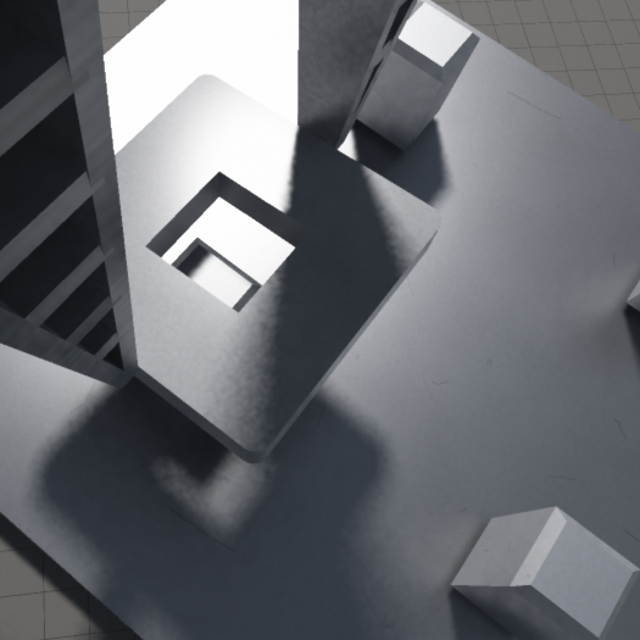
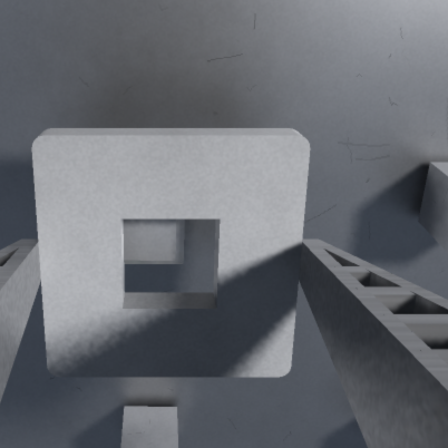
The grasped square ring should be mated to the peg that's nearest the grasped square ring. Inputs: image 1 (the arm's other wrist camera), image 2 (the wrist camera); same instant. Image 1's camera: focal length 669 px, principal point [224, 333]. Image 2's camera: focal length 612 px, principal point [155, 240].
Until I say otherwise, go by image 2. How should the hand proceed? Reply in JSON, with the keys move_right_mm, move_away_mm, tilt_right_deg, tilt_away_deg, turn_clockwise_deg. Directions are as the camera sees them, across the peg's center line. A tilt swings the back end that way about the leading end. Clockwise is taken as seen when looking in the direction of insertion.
{"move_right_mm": -5.0, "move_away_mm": -1.4, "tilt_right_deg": 0, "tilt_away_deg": 6, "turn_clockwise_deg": 0}
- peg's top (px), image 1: [203, 288]
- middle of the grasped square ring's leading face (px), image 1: [228, 262]
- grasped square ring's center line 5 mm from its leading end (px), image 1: [228, 248]
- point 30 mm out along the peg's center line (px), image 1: [212, 206]
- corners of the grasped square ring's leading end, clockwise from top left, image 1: [15, 283], [206, 99], [434, 241], [256, 471]
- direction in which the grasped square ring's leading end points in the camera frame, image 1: [0.00, 0.40, 0.92]
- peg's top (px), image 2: [147, 235]
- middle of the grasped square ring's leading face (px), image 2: [169, 250]
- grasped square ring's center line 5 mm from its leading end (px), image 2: [169, 259]
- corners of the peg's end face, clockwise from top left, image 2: [118, 208], [176, 208], [175, 260], [119, 260]
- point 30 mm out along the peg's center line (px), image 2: [144, 302]
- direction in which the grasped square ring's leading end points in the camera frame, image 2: [0.00, -0.34, 0.94]
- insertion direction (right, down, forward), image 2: [0.01, -0.43, 0.90]
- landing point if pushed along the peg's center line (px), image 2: [168, 240]
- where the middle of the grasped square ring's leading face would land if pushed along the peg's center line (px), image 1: [225, 274]

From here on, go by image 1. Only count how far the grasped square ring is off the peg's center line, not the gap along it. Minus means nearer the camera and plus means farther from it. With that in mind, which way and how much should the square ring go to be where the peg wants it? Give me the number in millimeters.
-3.5 mm

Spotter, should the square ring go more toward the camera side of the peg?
Yes
